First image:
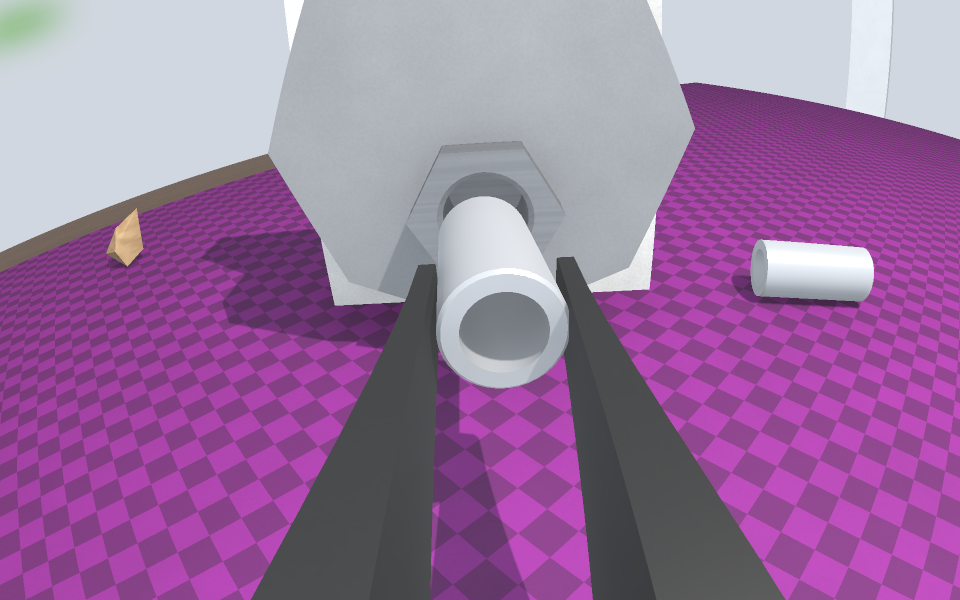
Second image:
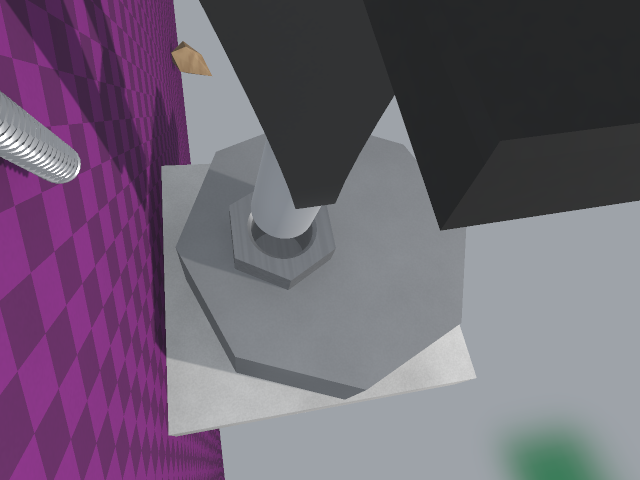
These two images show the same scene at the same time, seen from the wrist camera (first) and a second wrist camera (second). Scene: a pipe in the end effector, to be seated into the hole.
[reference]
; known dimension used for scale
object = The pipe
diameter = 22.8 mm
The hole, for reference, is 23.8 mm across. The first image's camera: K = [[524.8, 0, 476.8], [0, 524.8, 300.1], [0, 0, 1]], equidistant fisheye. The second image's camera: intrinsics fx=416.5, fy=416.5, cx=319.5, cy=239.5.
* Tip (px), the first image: (483, 240)
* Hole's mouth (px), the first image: (485, 219)
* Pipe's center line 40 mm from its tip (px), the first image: (499, 308)
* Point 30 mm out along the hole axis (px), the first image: (486, 266)
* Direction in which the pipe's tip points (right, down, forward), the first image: [-0.06, -0.42, 0.91]
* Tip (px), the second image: (282, 209)
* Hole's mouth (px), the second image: (282, 226)
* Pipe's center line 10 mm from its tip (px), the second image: (288, 196)
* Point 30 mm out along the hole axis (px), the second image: (290, 183)
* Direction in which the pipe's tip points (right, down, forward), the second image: [-0.26, 0.38, 0.89]
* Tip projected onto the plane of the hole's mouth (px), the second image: (279, 225)
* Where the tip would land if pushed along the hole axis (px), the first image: (483, 222)

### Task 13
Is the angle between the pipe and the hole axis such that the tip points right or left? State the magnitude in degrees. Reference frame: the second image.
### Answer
Left, 5°

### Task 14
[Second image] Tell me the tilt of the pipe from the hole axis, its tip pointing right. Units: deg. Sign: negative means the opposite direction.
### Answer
-5

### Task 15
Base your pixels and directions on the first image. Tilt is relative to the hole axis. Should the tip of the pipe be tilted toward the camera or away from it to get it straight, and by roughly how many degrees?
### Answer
Toward the camera, 5°

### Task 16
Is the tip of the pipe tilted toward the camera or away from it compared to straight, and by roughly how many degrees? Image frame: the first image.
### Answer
Away from the camera, 5°
